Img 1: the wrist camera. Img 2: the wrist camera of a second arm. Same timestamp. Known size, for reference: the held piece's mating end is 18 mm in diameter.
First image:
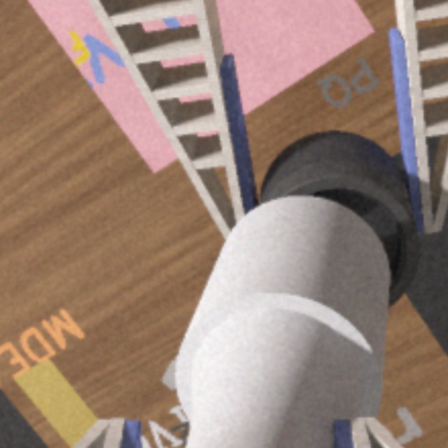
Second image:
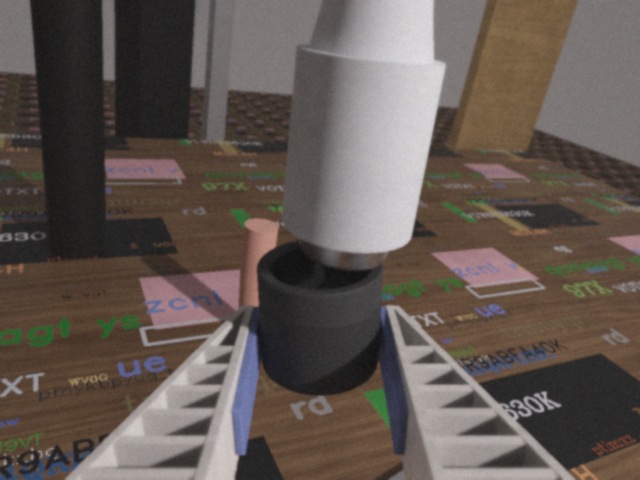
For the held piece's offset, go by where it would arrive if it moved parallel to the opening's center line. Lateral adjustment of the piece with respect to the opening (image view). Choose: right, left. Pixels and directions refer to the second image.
Left

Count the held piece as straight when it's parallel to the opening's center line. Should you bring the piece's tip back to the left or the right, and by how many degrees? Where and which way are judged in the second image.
The right, 6°

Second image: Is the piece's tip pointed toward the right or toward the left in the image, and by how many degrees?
Toward the left, 6°

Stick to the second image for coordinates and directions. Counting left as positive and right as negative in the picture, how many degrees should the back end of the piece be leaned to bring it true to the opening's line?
6°

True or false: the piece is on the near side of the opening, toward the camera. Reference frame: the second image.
True

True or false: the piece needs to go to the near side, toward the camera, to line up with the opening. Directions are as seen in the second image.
False
